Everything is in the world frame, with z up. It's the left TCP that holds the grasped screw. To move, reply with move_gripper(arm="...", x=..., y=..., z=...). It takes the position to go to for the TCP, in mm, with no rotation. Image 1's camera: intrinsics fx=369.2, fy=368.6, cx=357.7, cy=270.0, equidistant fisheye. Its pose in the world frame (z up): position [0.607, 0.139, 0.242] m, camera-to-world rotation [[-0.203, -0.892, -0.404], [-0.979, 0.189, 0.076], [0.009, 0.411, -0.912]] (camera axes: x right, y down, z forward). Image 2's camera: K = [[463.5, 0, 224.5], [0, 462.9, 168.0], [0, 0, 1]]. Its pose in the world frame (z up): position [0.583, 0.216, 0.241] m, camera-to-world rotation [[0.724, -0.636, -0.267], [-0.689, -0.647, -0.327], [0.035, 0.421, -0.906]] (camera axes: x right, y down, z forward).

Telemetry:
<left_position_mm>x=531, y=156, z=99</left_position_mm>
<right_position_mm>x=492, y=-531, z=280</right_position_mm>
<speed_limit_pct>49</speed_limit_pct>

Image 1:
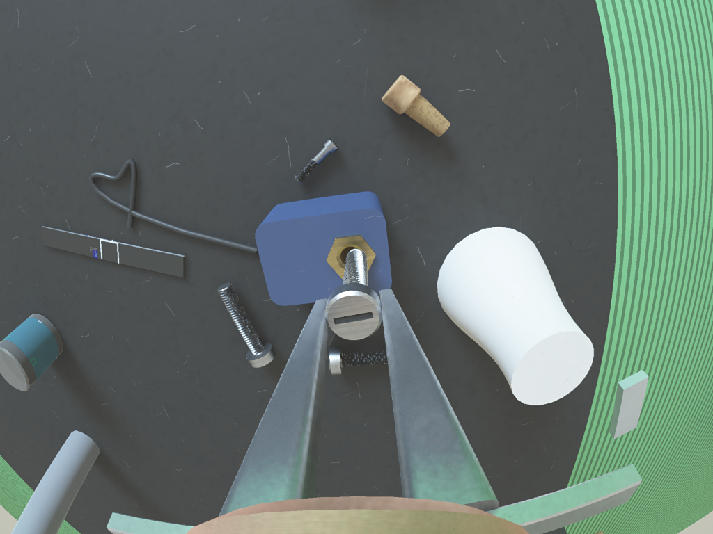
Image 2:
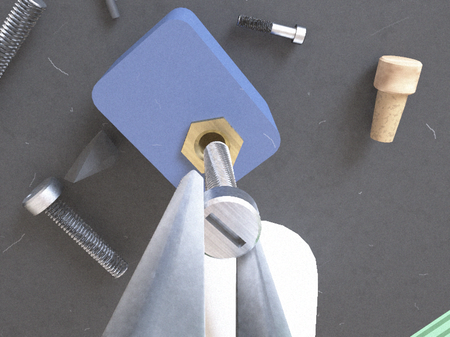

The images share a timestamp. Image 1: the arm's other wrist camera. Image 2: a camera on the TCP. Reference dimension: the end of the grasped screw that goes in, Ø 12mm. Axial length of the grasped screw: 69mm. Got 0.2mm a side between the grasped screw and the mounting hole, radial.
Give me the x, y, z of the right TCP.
x=492, y=-531, z=280

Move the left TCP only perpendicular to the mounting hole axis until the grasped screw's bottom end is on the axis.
move_gripper(arm="left", x=531, y=159, z=99)

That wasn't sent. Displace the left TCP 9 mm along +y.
move_gripper(arm="left", x=531, y=165, z=99)

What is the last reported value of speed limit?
49%
